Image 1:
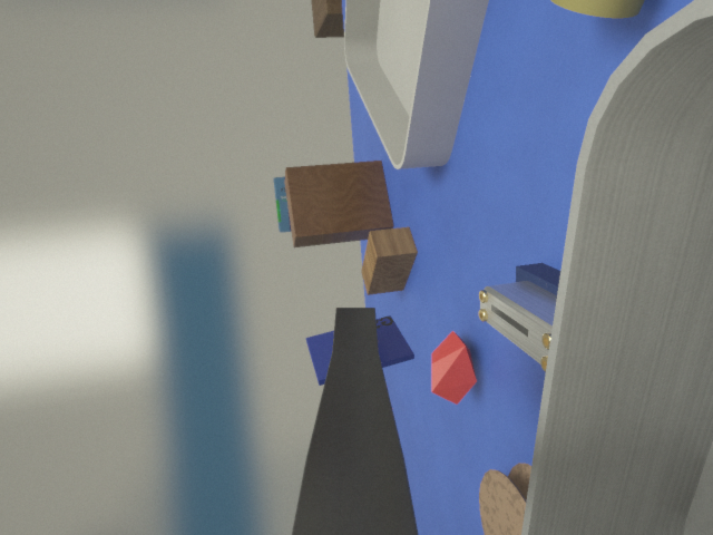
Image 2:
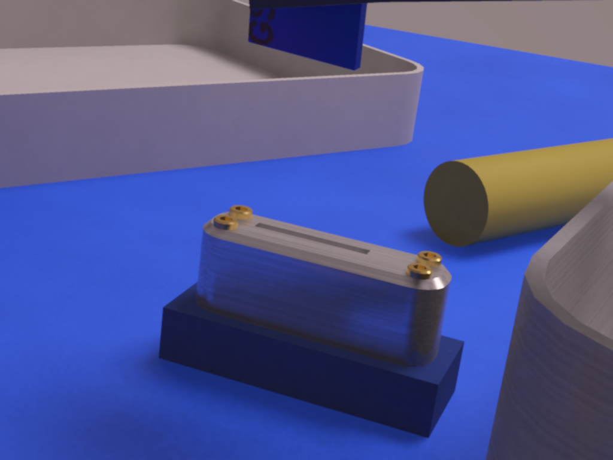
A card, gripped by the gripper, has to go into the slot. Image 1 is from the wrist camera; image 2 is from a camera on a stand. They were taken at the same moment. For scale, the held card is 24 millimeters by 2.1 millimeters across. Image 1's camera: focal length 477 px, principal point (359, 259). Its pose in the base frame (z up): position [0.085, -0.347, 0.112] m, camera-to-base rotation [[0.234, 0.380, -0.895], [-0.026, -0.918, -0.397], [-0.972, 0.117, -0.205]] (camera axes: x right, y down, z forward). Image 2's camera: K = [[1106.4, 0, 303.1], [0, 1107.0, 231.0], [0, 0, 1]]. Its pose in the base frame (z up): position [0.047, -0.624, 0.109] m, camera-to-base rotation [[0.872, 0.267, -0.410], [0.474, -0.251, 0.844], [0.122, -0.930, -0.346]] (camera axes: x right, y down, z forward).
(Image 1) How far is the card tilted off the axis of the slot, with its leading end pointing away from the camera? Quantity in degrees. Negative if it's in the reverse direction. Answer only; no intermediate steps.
-3
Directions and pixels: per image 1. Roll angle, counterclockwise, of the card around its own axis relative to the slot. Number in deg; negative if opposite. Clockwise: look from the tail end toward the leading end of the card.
-10
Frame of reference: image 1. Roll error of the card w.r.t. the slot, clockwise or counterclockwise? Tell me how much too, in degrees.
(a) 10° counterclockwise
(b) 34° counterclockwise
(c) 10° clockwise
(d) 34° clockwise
c
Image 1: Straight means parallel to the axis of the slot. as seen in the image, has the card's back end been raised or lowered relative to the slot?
it's been lowered.
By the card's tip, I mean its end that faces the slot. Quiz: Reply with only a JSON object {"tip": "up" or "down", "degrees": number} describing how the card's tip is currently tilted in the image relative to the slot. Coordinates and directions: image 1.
{"tip": "up", "degrees": 6}
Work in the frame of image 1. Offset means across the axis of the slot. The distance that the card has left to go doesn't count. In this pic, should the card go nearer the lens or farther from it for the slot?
Nearer
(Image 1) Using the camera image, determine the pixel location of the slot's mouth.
(508, 319)
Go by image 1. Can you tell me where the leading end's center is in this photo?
(402, 335)
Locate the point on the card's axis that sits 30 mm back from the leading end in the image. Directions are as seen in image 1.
(317, 358)
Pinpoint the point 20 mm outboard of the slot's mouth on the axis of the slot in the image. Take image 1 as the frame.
(455, 327)
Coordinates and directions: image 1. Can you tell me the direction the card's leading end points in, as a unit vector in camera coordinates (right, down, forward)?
[0.96, -0.23, 0.17]
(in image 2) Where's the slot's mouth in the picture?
(311, 238)
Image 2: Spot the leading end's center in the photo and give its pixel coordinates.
(302, 55)
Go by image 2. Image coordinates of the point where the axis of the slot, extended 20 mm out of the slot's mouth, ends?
(324, 144)
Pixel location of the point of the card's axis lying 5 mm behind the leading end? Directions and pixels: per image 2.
(305, 29)
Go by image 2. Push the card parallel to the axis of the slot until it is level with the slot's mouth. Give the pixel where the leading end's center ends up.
(280, 235)
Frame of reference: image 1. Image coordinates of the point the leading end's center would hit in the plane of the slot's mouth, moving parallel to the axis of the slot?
(499, 320)
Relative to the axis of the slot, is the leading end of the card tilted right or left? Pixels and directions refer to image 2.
right
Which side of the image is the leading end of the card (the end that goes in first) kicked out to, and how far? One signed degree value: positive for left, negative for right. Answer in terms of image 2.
-2°
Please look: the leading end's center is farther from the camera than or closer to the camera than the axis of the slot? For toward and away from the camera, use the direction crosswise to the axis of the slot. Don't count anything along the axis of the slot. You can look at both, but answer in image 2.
closer
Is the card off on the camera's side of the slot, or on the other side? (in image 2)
the camera's side
